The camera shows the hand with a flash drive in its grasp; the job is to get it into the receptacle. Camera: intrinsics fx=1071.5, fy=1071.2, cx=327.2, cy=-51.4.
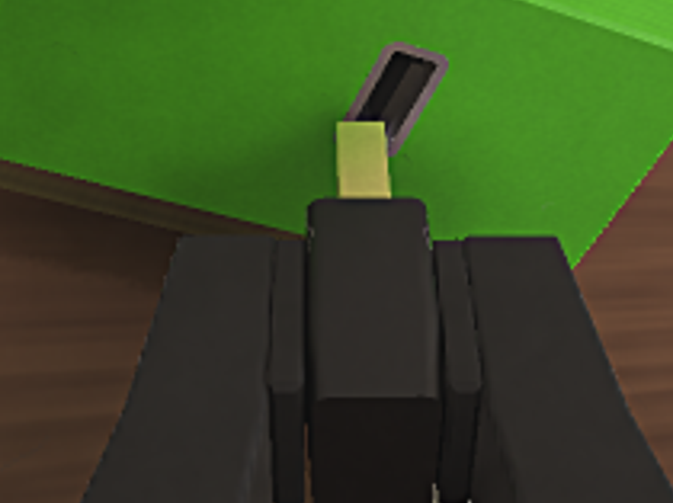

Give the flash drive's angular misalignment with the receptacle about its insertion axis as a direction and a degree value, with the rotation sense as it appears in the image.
anticlockwise 23 deg

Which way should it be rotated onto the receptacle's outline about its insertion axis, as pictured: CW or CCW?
CW

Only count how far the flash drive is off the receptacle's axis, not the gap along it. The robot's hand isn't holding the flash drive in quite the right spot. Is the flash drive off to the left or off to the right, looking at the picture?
It's off to the left.

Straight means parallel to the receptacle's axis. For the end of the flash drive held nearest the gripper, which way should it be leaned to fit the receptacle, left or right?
right

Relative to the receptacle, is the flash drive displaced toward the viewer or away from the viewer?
Away from the viewer

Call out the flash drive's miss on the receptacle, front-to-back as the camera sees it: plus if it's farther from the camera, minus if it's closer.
+3 mm

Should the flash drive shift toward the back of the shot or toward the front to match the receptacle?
Toward the front
